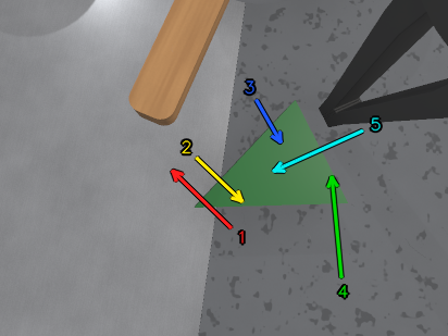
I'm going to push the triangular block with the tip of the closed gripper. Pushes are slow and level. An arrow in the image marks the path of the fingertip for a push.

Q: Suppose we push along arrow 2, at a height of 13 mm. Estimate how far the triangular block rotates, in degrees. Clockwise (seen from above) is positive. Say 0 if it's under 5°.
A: -35
